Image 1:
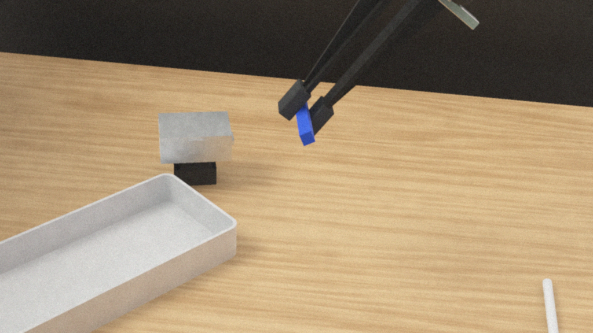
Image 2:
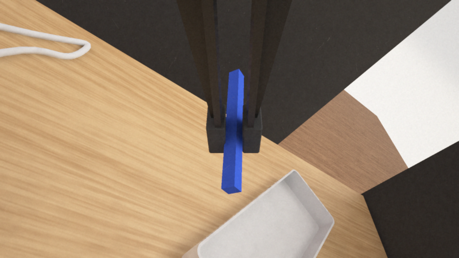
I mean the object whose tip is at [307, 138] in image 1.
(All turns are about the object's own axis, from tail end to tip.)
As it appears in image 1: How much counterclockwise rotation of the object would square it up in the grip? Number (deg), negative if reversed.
28
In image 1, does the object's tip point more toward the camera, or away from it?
Toward
